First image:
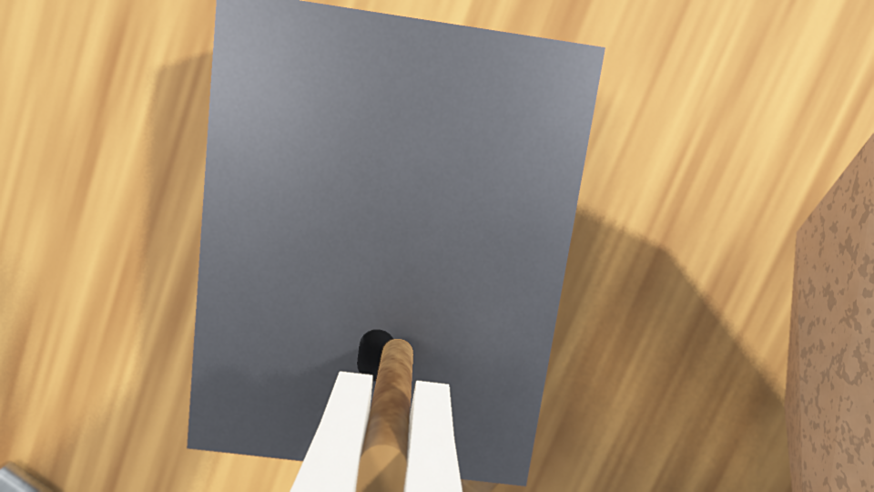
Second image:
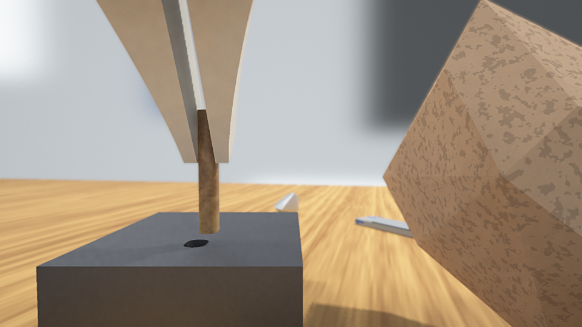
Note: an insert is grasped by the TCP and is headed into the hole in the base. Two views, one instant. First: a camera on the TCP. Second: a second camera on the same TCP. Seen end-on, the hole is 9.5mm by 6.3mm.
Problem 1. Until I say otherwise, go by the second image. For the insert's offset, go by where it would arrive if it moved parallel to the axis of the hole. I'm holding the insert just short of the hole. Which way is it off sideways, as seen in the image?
Right.

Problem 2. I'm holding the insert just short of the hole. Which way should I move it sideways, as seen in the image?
Left.

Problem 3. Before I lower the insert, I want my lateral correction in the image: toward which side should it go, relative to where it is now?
The left.
